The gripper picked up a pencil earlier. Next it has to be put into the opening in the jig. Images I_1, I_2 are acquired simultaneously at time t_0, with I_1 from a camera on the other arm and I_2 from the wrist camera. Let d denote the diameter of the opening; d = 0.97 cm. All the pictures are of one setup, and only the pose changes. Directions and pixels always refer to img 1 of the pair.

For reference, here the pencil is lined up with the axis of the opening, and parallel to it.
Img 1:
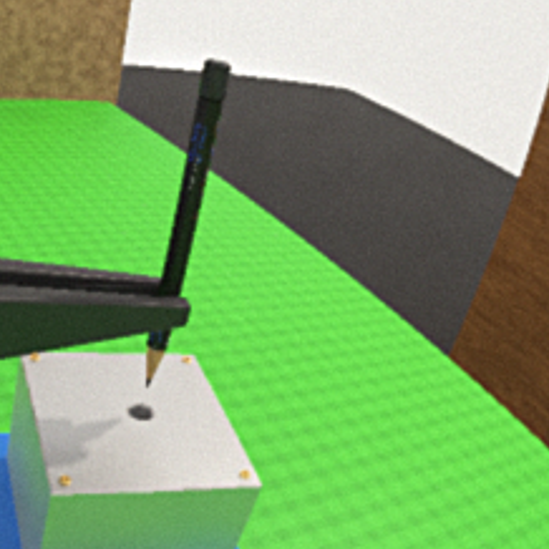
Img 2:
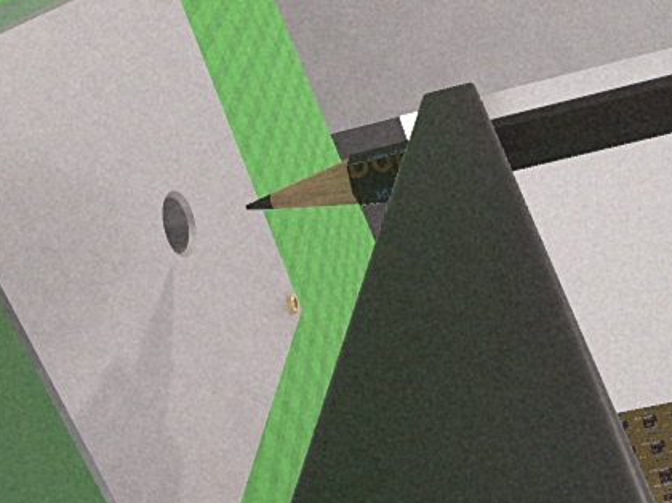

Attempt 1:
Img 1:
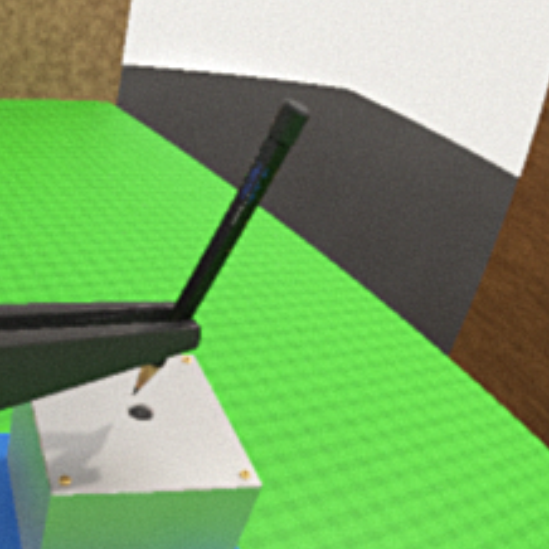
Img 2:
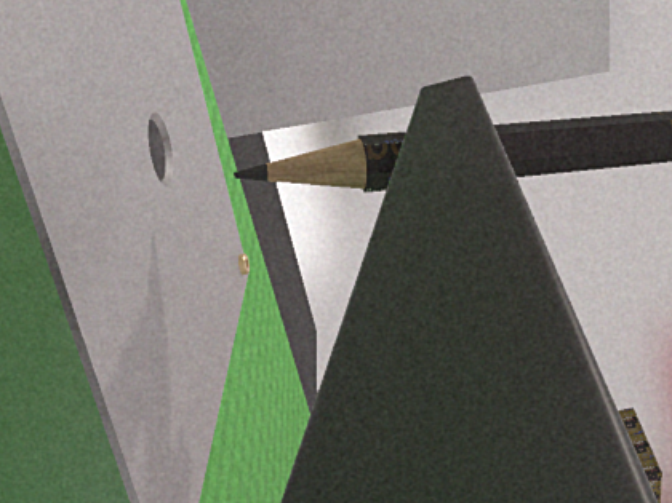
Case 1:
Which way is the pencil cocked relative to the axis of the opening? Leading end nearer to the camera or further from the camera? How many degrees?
further, 4.9 degrees
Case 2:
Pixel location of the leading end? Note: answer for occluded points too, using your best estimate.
(133, 395)

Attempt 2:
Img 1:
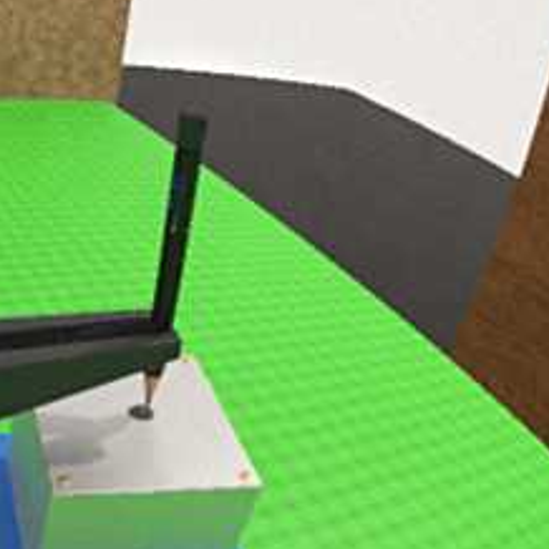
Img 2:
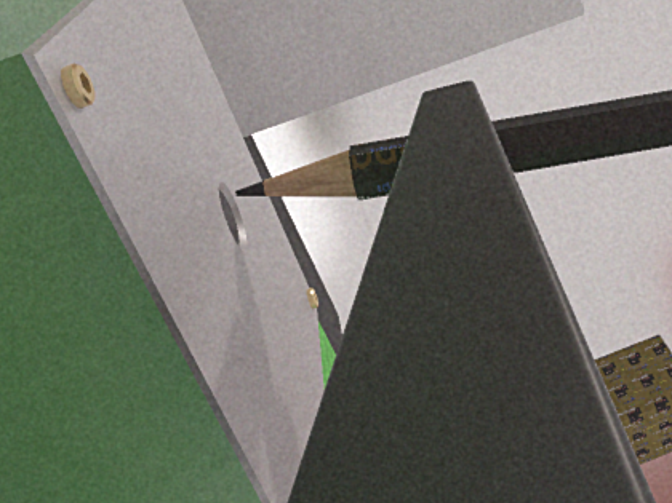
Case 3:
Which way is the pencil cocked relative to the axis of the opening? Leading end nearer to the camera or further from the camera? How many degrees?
further, 10.3 degrees
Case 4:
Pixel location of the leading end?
(147, 405)
